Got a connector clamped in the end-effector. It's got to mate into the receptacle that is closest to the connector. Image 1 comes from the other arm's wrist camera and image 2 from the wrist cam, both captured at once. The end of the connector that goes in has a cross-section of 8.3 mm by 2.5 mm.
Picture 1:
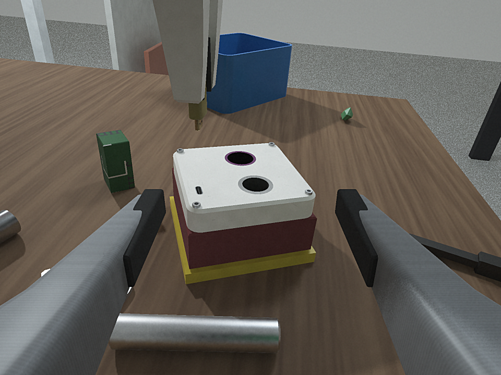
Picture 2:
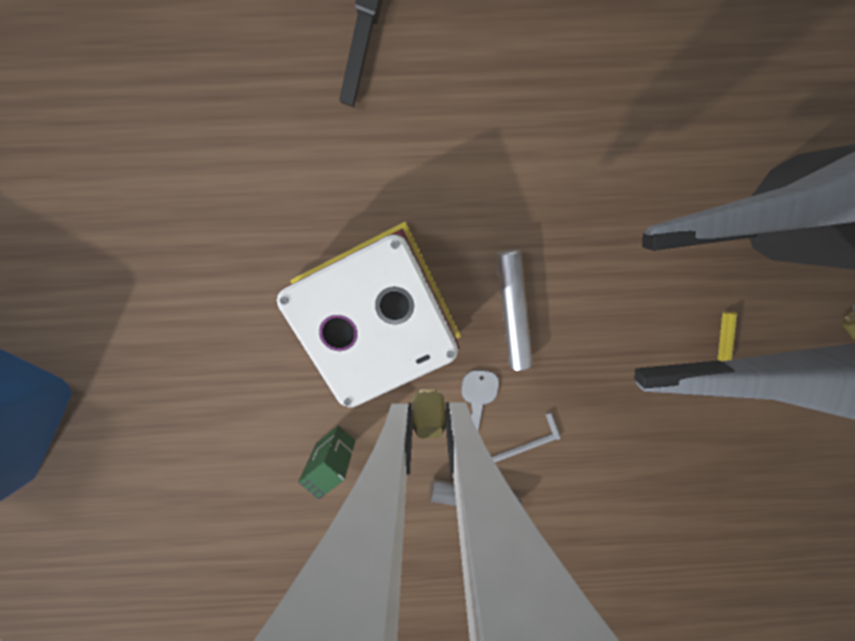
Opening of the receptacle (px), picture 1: (198, 190)
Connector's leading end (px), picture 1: (198, 128)
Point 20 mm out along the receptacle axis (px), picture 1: (198, 161)
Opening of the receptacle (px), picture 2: (423, 359)
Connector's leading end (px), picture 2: (428, 391)
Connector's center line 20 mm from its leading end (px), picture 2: (428, 416)
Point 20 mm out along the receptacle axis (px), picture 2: (423, 373)
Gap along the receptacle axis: 4.13 cm
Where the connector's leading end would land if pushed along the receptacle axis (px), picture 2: (426, 357)
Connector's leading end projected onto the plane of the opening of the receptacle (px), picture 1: (199, 192)
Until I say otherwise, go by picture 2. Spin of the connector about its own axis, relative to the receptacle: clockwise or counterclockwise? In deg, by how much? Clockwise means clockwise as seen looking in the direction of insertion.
24.9 degrees clockwise
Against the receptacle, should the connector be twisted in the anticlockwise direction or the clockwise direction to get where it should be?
anticlockwise
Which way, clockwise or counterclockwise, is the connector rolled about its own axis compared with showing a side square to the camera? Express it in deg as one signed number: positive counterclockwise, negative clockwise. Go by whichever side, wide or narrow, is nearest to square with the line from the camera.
0.0
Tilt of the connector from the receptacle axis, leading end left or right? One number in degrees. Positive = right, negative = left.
1.4
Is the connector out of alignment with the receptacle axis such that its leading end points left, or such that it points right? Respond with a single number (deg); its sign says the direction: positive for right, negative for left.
1.4
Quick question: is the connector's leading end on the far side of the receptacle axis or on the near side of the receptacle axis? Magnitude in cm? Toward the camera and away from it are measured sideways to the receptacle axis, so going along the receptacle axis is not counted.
0.08 cm to the near side
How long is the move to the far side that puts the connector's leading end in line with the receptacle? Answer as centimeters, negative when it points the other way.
0.08
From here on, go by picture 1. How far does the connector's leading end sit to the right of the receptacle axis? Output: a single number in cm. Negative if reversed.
0.04
